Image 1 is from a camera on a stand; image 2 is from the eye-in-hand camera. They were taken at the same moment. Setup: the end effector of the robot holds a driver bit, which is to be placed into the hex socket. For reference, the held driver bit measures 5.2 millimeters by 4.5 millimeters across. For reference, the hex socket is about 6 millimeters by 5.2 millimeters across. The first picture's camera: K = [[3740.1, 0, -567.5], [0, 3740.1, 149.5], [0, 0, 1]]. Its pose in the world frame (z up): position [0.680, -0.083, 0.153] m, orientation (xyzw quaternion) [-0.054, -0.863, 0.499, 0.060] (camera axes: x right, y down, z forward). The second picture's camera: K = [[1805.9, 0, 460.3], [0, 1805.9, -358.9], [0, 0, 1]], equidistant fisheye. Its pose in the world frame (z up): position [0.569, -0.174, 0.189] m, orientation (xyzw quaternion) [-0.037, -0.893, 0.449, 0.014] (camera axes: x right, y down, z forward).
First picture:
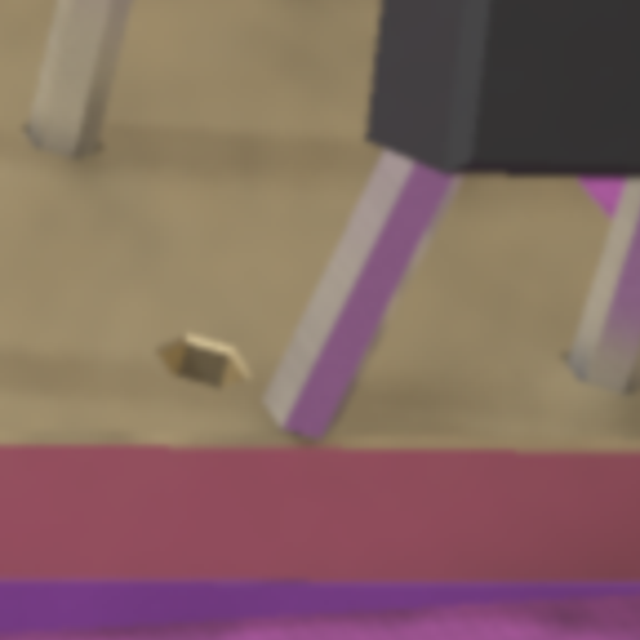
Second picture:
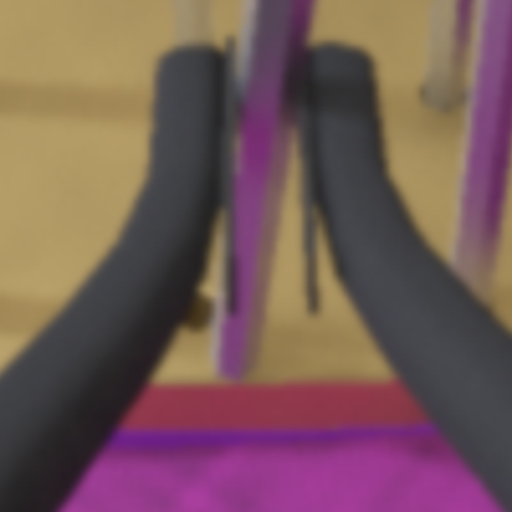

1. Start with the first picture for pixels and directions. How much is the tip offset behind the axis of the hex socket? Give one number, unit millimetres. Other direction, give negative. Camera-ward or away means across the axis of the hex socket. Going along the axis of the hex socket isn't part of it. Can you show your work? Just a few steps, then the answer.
The first picture: tip at (298, 414), hex socket at (202, 361)
The second picture: tip at (234, 361), hex socket at (196, 309)
Let g be the gap along the axis, d the offset away from the first picture's camera, and s the offset to the right in the first picture
s ≈ 6.9 mm
In the first picture it looks -1.7 mm out along the axis: 0.87 g + 0.49 d - 0.01 s = -1.7
In the second picture it looks 3.5 mm across the axis (right is positive): 0.53 d + 0.85 s = 3.5
Solving: g = 0.6 mm, d = -4.5 mm
Answer: -4.5

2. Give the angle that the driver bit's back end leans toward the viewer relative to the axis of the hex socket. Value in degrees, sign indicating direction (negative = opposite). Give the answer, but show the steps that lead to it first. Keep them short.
If it were straight, the driver bit would be seen about 60° from end-on
It's seen about 53° from end-on
Its back end leans 60 - 53 = 7° toward the viewer, so its tip points away from the viewer
Answer: 7

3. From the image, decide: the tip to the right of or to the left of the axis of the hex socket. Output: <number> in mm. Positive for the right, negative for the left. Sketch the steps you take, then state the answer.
Tip at (298, 414), hex socket at (202, 361)
Gap along the axis ≈ 0.6 mm
Pushed straight in, it lands at (296, 421)
Its miss has a component of 106.5 px to the right
Scale that way ≈ 15.52 px/mm
Offset = 106.5 / 15.52 = 6.9 mm
Answer: 6.9

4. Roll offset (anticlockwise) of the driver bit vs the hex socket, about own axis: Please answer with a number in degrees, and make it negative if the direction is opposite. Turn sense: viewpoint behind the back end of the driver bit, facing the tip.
13
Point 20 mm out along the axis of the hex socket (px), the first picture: (272, 99)
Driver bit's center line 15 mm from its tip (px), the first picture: (384, 242)
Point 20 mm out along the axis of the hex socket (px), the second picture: (188, 203)
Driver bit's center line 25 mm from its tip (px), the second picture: (245, 269)
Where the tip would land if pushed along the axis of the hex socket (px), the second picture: (234, 363)
